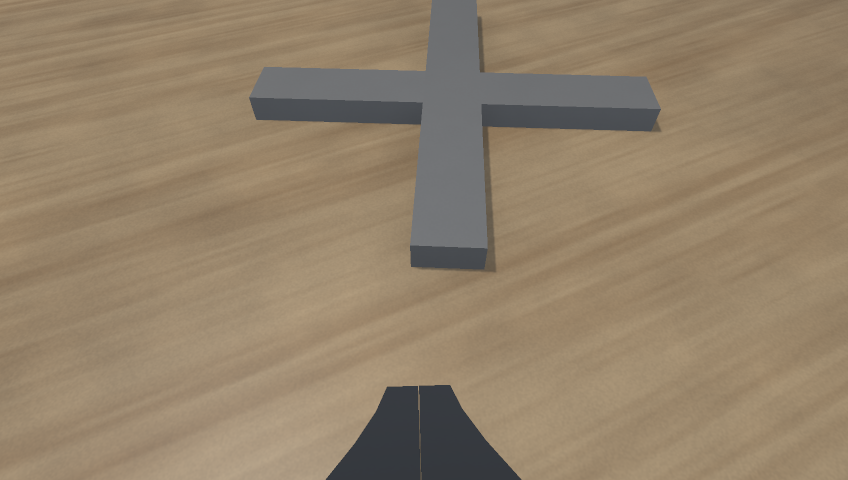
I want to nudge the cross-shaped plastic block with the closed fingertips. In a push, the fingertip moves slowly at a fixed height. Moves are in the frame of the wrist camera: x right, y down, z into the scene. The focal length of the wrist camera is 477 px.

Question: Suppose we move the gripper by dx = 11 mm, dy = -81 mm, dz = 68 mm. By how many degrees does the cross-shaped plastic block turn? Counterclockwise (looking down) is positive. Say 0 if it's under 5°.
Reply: 0

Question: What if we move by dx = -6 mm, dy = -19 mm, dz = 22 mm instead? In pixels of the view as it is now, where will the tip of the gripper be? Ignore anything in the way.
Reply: (397, 317)

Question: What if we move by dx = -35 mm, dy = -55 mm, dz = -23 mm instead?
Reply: (222, 158)
